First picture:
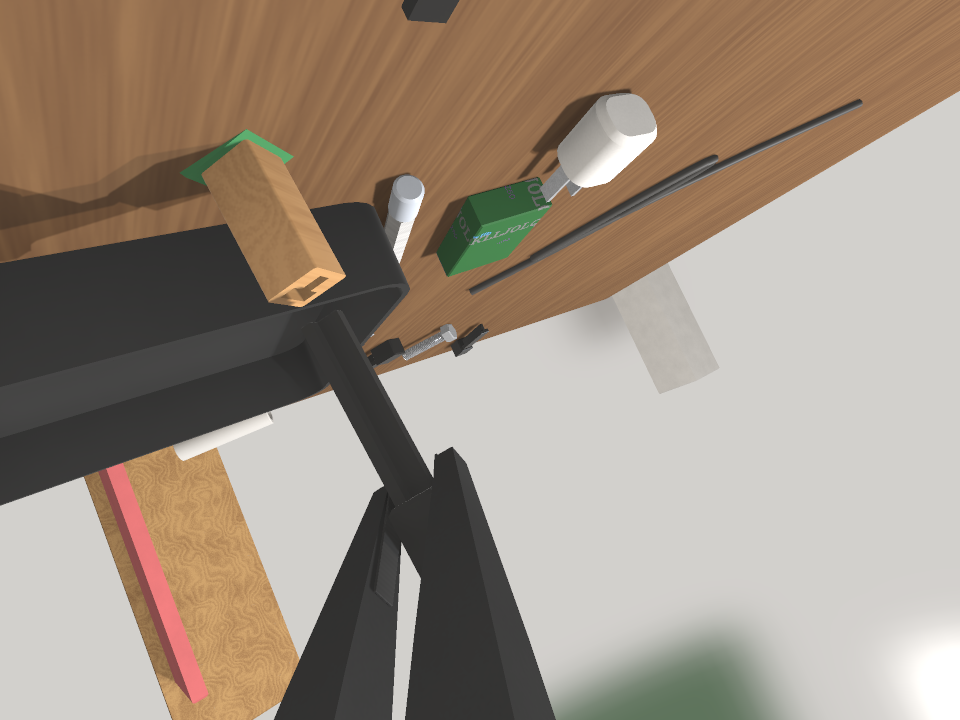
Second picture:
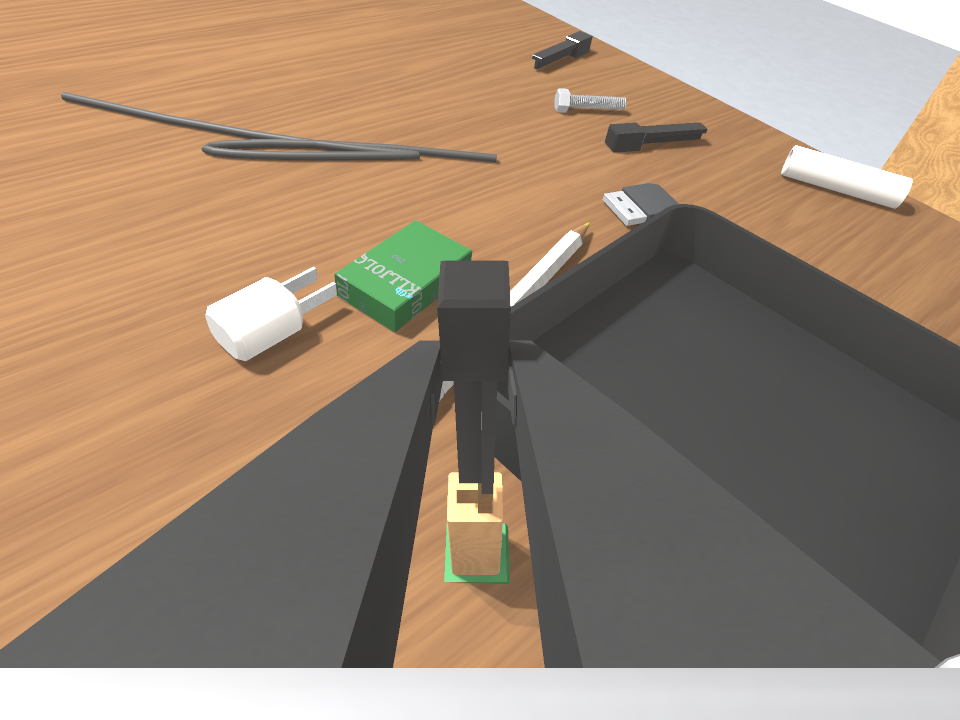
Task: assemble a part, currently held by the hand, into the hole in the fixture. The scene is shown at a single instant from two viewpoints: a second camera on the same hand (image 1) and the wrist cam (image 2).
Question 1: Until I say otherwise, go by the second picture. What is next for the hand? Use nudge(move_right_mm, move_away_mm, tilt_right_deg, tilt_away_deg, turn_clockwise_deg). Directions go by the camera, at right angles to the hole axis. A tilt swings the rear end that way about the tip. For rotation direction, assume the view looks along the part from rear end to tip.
nudge(-0.3, -0.3, 0, 0, 0)
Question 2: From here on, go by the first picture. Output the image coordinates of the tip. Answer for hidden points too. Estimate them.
[324, 318]
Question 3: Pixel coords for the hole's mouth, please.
[308, 288]
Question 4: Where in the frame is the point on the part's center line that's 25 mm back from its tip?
[374, 411]
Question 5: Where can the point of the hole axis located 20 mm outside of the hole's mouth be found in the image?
[348, 361]
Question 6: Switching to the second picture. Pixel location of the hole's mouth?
[475, 496]
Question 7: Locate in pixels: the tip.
[476, 479]
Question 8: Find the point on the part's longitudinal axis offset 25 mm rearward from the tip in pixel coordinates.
[475, 422]
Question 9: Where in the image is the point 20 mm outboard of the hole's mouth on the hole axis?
[474, 455]
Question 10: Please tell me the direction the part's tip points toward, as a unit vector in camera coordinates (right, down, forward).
[0.00, 0.66, 0.75]
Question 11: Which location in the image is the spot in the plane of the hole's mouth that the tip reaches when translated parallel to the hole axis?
[476, 495]
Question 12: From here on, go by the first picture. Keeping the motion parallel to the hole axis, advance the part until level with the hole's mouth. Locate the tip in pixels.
[308, 289]
